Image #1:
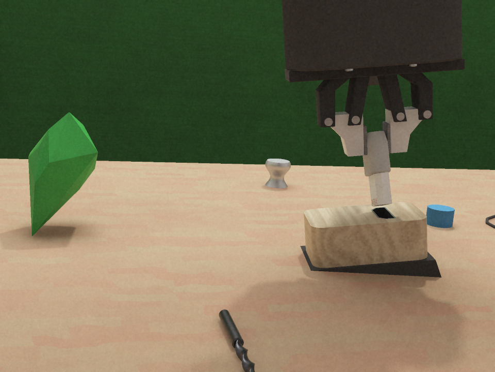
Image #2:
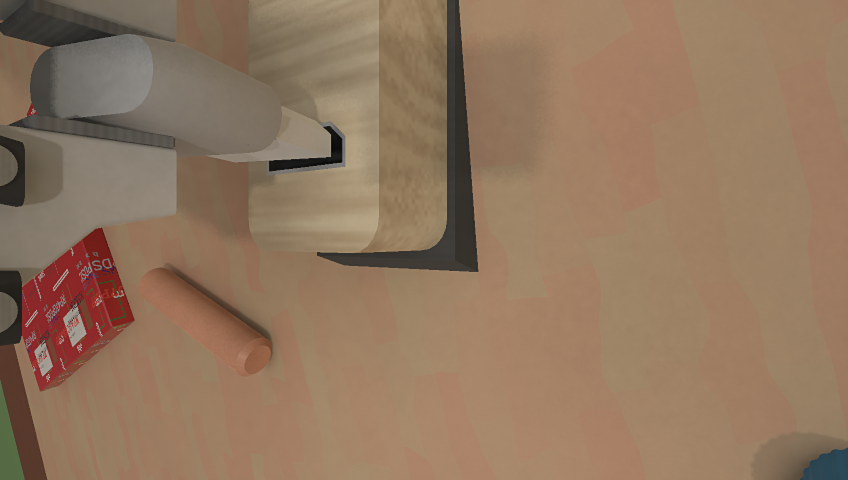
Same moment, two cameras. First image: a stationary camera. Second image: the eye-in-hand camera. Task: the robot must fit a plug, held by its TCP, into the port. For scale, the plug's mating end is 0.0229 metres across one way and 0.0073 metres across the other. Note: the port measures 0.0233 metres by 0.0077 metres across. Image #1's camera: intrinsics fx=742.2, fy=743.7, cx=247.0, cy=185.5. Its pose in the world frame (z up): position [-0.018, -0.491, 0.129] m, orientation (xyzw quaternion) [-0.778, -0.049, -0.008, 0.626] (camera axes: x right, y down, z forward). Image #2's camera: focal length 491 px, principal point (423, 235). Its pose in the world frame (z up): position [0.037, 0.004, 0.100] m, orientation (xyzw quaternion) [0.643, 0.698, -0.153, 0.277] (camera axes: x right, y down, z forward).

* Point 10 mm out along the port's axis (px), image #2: (262, 141)
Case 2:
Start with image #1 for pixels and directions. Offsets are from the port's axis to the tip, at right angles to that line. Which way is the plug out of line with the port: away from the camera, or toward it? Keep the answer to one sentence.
It is out of line toward the camera.
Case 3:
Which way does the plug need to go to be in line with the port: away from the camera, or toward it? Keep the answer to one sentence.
It needs to go away from the camera.
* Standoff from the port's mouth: 4.8 mm
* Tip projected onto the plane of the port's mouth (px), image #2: (301, 145)
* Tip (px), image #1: (381, 205)
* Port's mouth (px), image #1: (382, 213)
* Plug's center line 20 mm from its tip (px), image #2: (209, 118)
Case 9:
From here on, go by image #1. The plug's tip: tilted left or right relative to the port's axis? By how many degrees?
5° right
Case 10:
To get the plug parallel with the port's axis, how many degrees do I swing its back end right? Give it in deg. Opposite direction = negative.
5
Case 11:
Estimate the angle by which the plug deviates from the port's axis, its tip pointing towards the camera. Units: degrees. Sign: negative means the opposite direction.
16
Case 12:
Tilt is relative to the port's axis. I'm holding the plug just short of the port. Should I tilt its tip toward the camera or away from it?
Away from the camera.
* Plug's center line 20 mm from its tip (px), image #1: (377, 170)
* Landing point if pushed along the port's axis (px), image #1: (381, 213)
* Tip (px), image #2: (282, 142)
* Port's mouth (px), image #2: (303, 149)
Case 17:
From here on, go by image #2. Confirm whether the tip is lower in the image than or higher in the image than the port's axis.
Higher
